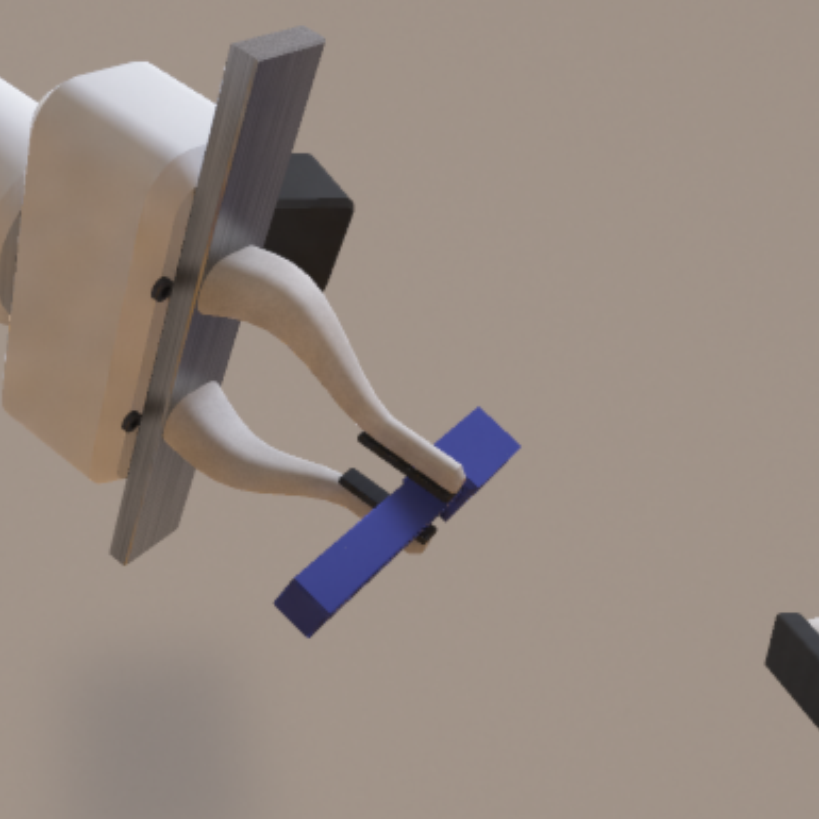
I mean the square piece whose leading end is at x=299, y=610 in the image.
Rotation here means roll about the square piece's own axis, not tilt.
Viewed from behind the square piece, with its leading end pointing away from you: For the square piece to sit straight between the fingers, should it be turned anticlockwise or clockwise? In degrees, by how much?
11 deg clockwise
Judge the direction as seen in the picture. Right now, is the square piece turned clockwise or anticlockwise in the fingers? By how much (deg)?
11 deg clockwise
